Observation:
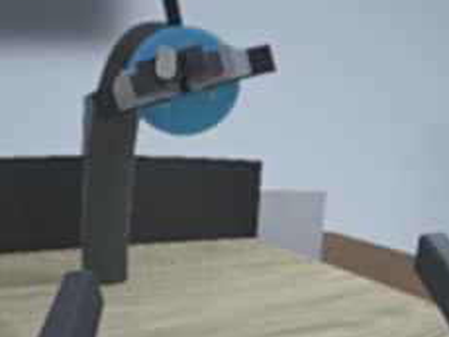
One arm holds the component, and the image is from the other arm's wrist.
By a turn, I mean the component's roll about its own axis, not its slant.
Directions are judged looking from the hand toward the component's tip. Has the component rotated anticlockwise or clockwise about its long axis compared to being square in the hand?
Anticlockwise
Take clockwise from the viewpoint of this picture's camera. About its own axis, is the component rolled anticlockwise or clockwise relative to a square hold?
Clockwise
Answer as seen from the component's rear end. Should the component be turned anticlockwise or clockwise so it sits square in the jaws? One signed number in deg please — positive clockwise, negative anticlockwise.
18.4
